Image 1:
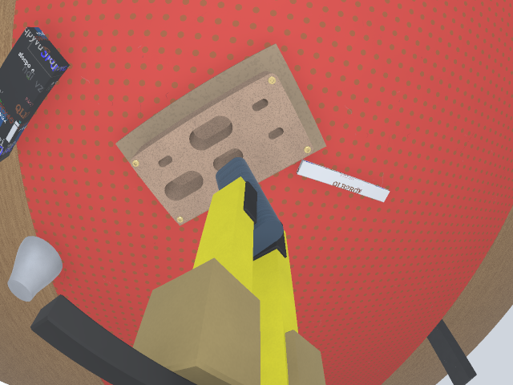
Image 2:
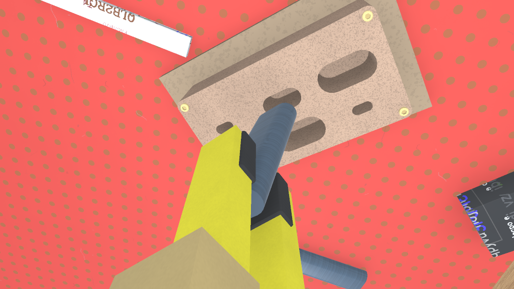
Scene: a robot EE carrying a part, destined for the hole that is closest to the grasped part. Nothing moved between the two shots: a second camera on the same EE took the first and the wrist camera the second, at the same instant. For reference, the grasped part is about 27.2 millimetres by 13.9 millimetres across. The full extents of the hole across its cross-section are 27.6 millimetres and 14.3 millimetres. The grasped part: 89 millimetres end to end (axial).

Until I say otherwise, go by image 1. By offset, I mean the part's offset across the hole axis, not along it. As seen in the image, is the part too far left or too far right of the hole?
Too far right
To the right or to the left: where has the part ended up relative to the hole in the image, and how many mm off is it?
To the right, 1.9 mm
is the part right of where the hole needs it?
yes
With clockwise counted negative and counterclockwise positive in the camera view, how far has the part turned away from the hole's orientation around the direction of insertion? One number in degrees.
+8°
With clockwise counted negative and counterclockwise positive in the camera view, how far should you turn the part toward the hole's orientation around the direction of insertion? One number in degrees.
-8°
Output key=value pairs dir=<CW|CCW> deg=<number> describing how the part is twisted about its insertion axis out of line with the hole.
dir=CCW deg=8
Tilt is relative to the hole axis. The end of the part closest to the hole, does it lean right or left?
It leans left.
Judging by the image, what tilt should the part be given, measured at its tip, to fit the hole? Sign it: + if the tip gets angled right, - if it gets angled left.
7°
